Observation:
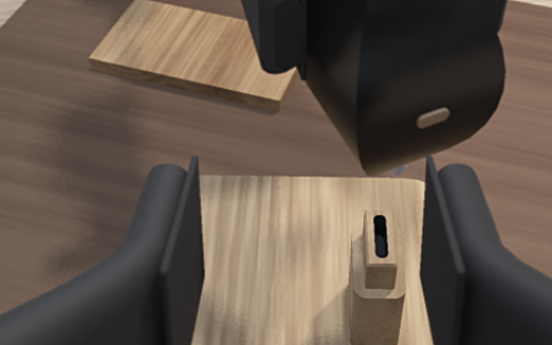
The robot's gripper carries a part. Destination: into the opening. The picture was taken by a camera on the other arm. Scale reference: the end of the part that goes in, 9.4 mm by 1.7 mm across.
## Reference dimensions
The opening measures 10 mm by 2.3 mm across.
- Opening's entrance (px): [380, 236]
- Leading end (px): [389, 159]
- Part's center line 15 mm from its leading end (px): [387, 84]
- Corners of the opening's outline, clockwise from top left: [373, 214], [385, 215], [388, 258], [375, 257]
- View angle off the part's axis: 44°
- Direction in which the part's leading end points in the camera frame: [0.07, 0.72, 0.69]
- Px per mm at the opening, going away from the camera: 4.3
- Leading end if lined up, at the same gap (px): [392, 127]
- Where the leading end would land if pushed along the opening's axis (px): [377, 267]
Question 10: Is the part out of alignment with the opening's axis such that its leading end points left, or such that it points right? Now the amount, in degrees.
5° right
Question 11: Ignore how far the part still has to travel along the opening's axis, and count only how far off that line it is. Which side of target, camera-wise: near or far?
Near.
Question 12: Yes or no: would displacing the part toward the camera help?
No
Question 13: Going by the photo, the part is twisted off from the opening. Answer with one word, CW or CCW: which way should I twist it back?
CW
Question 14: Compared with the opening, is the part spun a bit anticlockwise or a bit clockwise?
anticlockwise
